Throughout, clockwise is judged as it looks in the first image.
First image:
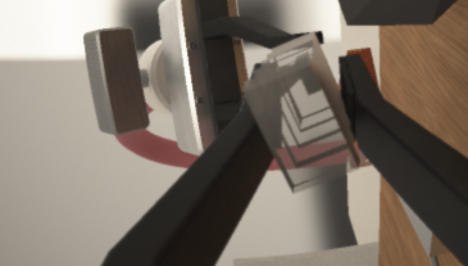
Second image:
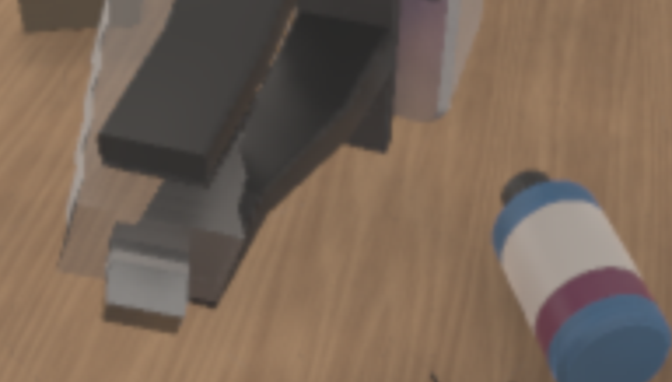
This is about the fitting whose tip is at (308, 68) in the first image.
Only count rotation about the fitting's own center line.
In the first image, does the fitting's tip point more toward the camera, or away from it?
Away
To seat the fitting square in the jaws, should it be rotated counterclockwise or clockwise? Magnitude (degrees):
Clockwise, 18.1°
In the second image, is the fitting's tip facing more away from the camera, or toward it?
Toward
